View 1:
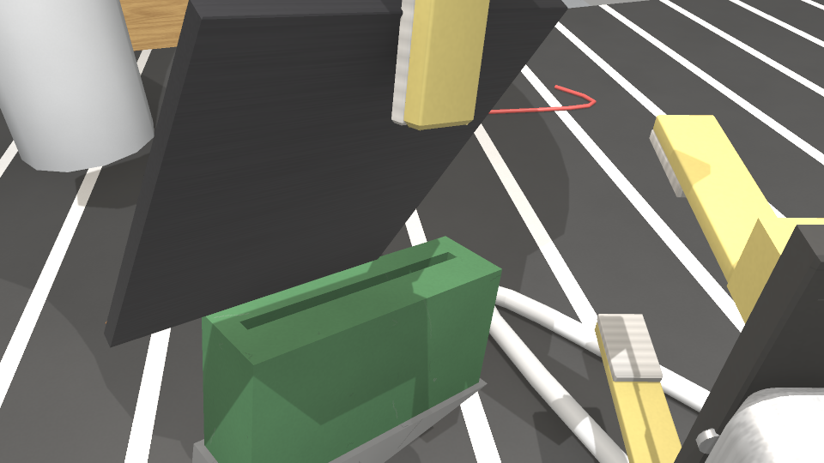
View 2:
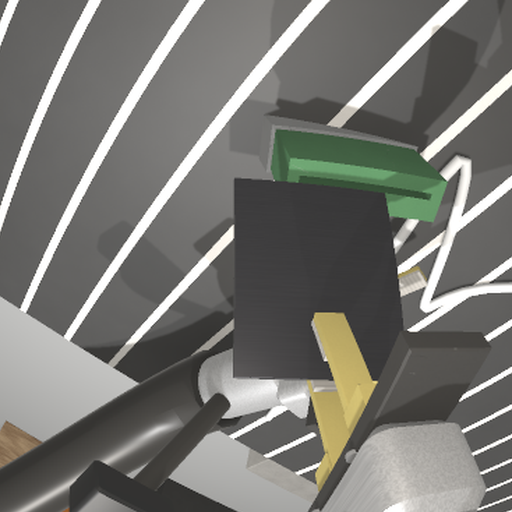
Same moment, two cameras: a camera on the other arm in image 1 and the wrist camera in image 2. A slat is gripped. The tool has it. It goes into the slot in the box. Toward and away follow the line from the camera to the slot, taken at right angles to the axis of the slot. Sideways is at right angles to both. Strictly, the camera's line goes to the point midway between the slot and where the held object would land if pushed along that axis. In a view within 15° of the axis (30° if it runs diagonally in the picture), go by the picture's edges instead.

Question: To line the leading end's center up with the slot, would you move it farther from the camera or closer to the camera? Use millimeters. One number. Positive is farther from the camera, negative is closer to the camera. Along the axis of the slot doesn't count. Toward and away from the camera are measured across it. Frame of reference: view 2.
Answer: 20.1
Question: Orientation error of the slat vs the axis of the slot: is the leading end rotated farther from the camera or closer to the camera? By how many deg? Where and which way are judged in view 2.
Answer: closer, 24°
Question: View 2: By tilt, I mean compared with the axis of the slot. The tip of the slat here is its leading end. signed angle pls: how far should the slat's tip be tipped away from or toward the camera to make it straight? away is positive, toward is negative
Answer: +24°
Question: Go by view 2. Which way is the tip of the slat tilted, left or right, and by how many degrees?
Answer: Right, 20 degrees
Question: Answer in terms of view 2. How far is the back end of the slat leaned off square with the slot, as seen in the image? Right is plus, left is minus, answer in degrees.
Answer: -20°
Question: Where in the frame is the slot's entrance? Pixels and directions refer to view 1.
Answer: (361, 285)
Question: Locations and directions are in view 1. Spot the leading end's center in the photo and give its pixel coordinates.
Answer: (259, 291)
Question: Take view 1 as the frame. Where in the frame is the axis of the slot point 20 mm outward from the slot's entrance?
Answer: (368, 216)
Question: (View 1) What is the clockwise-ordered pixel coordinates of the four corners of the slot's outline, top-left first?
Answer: (239, 321), (448, 251), (457, 257), (247, 329)
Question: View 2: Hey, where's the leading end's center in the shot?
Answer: (312, 185)
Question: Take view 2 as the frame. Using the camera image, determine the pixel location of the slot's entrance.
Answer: (369, 187)
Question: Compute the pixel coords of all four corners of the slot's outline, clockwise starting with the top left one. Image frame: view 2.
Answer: (299, 175), (432, 193), (429, 200), (298, 182)
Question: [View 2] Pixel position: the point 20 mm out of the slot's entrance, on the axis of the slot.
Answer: (384, 208)
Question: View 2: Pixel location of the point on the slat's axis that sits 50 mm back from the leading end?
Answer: (321, 296)
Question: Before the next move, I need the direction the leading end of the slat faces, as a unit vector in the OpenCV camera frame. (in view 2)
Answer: [0.04, -0.97, 0.24]
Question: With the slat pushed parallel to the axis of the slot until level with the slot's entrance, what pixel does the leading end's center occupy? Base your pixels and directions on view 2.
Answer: (308, 178)
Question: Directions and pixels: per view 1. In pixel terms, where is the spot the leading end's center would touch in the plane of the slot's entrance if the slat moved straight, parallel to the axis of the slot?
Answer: (258, 318)
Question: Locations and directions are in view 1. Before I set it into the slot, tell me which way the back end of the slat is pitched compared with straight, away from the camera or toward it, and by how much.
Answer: Toward the camera by 26°
